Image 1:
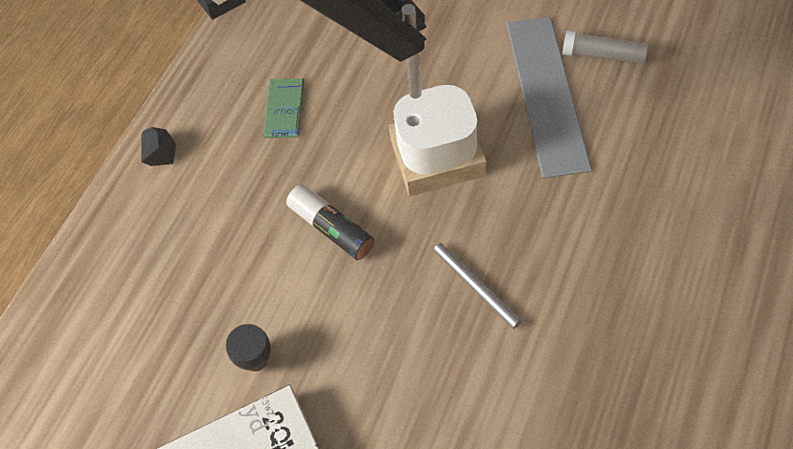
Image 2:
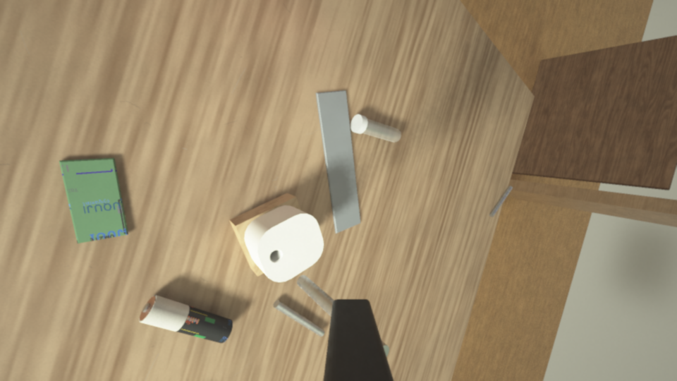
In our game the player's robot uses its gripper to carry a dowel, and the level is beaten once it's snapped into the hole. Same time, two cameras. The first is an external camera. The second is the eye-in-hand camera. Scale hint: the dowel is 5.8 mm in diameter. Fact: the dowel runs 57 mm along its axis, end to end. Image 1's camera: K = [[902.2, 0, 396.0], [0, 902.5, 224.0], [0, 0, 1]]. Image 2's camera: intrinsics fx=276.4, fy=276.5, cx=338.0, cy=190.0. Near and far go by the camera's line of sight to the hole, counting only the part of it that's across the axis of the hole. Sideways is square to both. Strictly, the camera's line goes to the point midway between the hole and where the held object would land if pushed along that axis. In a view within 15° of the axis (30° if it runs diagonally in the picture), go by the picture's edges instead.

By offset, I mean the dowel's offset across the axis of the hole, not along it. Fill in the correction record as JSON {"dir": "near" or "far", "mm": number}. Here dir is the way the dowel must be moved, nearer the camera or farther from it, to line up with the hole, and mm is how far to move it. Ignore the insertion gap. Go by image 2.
{"dir": "near", "mm": 4.6}

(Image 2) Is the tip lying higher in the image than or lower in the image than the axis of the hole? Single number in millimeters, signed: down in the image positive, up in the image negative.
+0.4

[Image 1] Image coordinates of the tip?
x=415, y=93

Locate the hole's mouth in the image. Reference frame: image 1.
x=413, y=120

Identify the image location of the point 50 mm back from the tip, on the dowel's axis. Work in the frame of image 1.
x=409, y=21

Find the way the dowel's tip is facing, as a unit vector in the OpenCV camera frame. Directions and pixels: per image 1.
[0.07, 0.50, 0.87]

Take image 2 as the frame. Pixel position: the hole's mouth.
x=276, y=256

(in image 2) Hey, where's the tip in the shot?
x=302, y=280

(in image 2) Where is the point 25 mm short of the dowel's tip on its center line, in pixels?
x=329, y=305

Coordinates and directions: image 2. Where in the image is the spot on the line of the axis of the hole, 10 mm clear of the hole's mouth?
x=283, y=262

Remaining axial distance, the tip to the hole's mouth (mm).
26.3 mm

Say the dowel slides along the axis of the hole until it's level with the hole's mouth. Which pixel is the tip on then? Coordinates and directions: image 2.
x=280, y=261

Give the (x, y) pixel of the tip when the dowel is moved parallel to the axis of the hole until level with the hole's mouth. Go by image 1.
x=418, y=126

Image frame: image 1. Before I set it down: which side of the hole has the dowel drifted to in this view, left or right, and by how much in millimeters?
Right, 2.2 millimeters

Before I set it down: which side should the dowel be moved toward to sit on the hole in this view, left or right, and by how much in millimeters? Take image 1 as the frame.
Left, 2.2 millimeters
